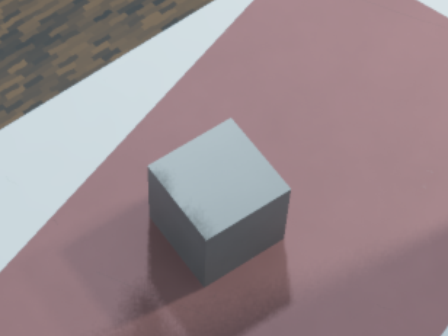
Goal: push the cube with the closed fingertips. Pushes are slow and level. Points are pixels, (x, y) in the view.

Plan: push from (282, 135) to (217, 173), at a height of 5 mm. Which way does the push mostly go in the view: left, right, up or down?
left

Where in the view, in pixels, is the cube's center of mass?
(217, 203)

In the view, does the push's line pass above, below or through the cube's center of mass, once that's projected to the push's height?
Above it

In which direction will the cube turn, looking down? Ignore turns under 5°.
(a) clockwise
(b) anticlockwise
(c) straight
b
